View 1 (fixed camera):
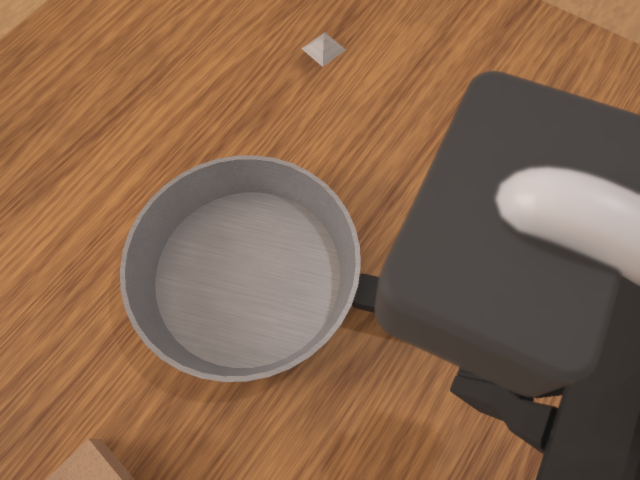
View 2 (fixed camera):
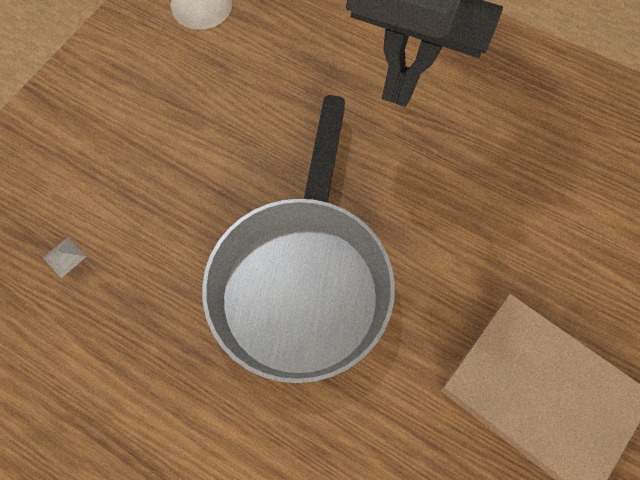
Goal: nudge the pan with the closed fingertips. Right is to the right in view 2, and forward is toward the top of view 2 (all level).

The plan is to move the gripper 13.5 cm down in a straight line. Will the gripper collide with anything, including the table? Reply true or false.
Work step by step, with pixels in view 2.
Path of the gripper's tip: (396, 99) to (381, 176)
Height above the table: 11.8 cm to -1.6 cm
After 11.2 cm, a finger hits the table at (394, 164).
Answer: true
